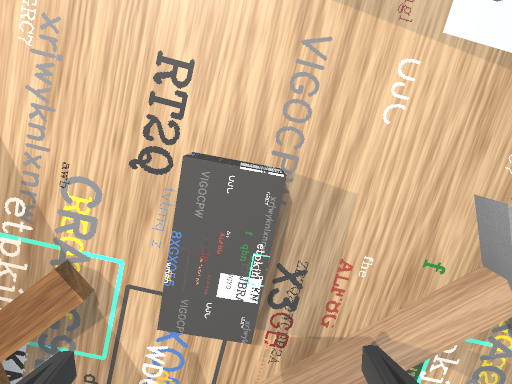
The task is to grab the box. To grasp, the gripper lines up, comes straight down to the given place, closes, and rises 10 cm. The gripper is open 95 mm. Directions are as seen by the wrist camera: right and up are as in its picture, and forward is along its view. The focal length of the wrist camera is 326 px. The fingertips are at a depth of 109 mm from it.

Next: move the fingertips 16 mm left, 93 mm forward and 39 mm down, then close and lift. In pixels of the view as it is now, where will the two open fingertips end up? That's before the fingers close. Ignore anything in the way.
(132, 347) and (286, 344)

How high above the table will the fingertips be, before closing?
17 mm

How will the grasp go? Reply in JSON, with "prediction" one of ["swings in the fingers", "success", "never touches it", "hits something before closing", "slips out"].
{"prediction": "never touches it"}
